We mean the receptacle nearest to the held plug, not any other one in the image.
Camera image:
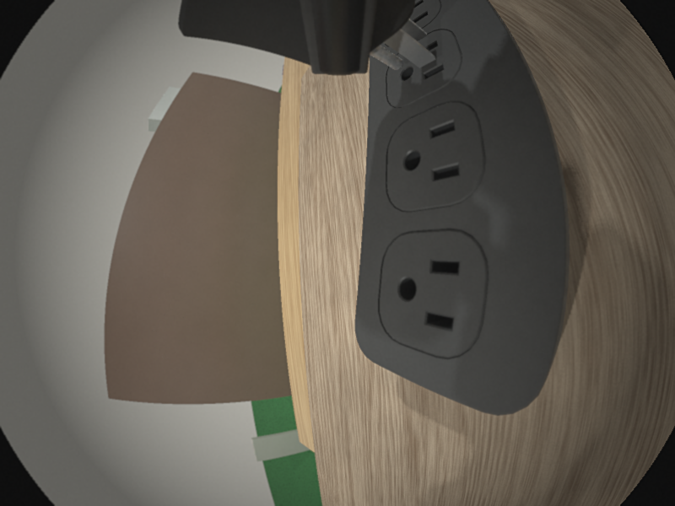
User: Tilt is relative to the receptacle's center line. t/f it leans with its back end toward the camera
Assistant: true
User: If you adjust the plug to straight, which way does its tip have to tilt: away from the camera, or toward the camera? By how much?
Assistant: Toward the camera, 5.4 degrees
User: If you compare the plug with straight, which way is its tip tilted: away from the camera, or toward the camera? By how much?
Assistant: Away from the camera, 5.4 degrees
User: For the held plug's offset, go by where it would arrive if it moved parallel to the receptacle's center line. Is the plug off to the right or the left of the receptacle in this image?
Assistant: The right
